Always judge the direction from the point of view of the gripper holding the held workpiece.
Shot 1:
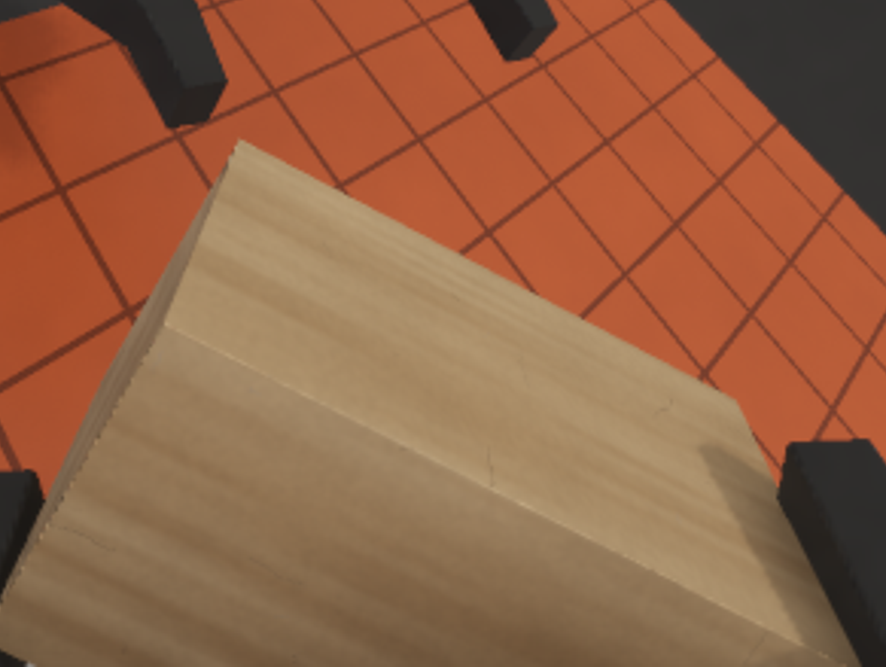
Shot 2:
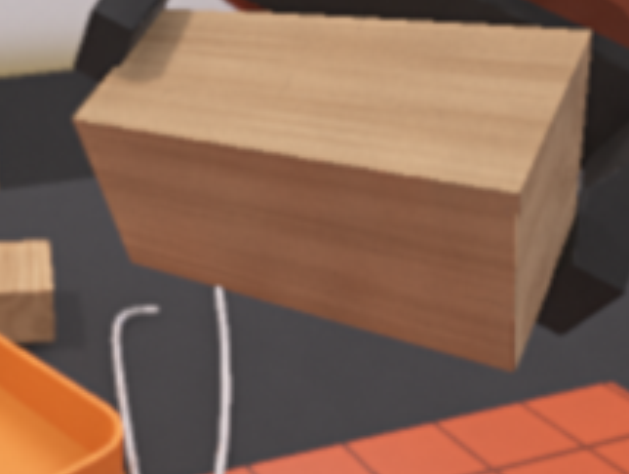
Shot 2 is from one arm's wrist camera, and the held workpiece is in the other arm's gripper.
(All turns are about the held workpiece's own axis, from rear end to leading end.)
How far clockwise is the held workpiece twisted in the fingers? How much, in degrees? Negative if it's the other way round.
32
